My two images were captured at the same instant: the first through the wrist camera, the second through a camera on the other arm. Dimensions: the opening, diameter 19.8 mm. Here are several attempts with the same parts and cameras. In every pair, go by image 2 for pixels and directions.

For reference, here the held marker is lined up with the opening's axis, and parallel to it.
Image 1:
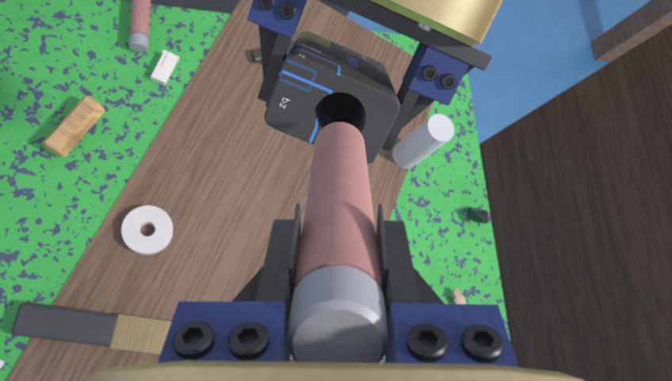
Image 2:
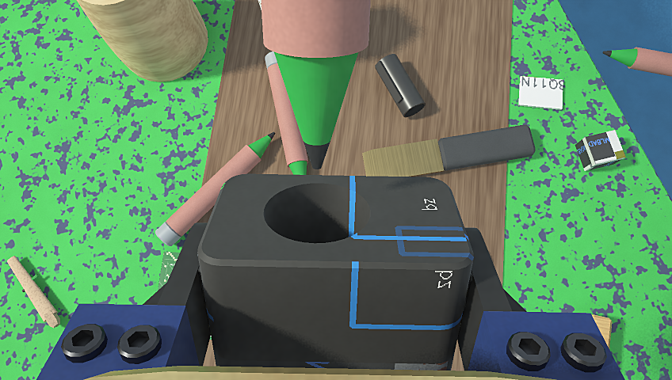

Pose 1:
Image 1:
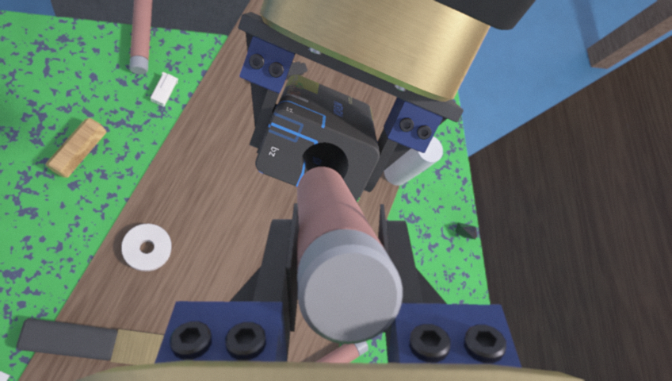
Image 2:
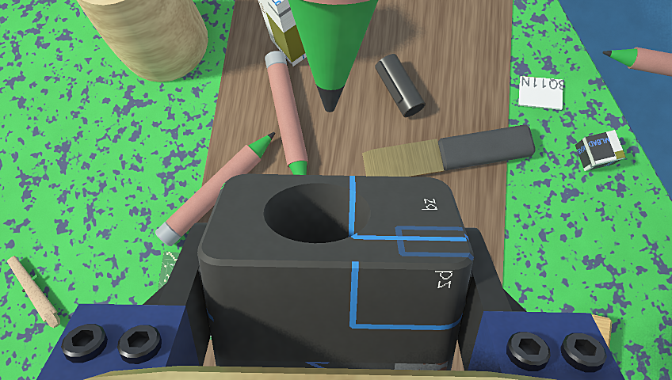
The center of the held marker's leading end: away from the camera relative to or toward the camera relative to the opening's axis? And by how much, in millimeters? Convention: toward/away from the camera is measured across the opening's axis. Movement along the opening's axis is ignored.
toward, 1.4 mm
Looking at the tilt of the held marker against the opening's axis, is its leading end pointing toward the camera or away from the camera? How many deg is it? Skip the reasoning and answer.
away, 16 degrees
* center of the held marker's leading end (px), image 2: (329, 109)
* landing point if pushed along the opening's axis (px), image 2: (328, 214)
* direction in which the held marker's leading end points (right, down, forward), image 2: [-0.03, 0.68, 0.73]

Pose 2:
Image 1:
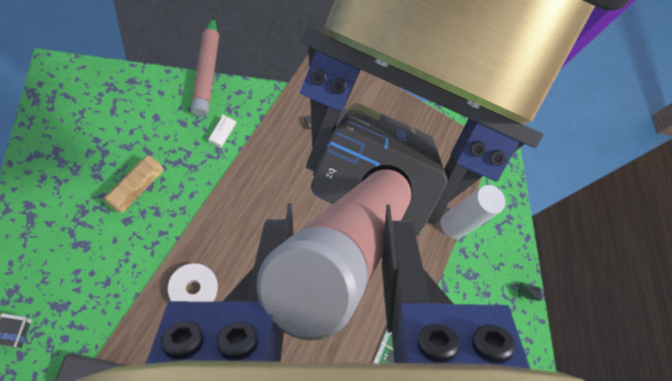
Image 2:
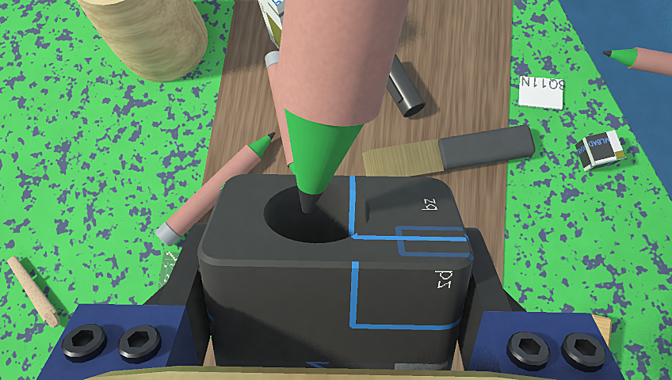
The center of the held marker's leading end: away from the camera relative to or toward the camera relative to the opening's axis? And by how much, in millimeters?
toward, 4.1 mm
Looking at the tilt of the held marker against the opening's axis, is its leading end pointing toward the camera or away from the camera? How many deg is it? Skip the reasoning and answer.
away, 5 degrees
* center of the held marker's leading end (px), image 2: (306, 210)
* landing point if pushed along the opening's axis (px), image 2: (306, 223)
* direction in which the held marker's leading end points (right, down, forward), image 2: [-0.18, 0.79, 0.59]
